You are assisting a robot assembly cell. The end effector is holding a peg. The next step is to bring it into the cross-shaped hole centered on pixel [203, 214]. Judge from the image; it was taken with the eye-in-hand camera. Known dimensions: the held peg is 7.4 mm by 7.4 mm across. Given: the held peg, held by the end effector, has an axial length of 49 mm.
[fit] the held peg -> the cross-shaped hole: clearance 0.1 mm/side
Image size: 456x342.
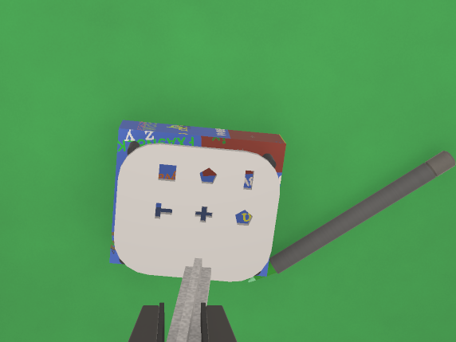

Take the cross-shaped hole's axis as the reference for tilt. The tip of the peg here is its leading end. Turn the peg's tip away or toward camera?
toward
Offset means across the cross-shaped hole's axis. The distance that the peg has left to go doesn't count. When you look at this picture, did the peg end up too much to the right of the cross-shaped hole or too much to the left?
left
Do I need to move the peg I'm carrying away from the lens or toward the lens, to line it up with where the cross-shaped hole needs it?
I need to move it away from the lens.
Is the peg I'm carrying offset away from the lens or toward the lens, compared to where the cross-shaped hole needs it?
It's offset toward the lens.
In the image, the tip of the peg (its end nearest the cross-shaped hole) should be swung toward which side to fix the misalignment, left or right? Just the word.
left
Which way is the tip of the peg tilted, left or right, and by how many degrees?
Right, 6.3 degrees
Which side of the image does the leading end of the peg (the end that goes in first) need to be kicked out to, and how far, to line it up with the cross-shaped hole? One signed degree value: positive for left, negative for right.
6.3°
